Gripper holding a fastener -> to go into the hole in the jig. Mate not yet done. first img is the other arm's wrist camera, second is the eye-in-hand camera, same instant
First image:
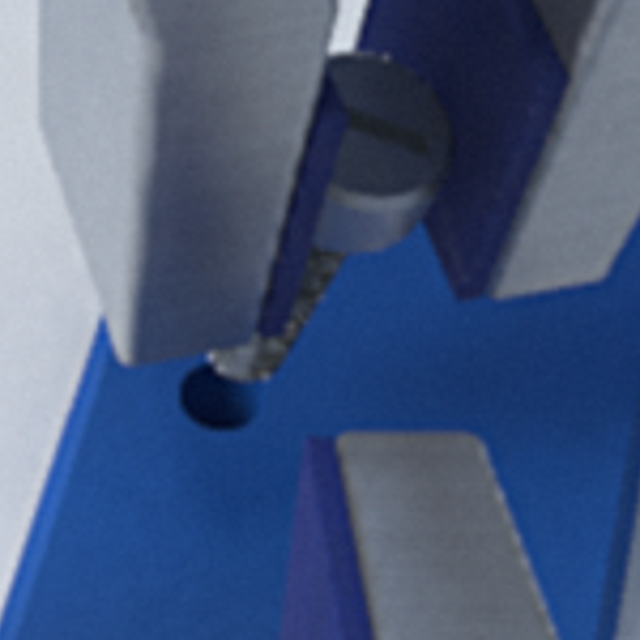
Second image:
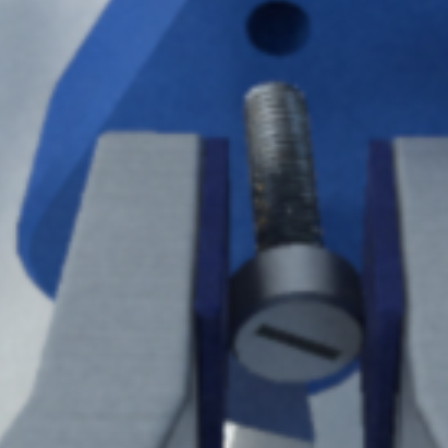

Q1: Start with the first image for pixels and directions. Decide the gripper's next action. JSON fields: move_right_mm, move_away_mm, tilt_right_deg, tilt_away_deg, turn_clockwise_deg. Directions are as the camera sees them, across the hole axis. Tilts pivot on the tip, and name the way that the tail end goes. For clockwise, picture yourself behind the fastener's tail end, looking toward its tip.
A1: {"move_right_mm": -1.0, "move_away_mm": 2.2, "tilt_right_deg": -9, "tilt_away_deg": 6, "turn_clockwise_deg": 0}

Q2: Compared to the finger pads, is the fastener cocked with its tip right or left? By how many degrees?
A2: 4 degrees left
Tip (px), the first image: (244, 346)
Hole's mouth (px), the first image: (220, 396)
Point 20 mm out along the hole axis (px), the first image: (251, 229)
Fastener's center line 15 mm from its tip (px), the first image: (304, 239)
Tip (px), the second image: (274, 104)
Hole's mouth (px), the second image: (278, 28)
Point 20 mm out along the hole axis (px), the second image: (271, 146)
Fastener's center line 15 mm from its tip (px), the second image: (286, 221)
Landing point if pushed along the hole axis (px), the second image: (277, 49)
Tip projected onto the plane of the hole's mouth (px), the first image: (229, 422)
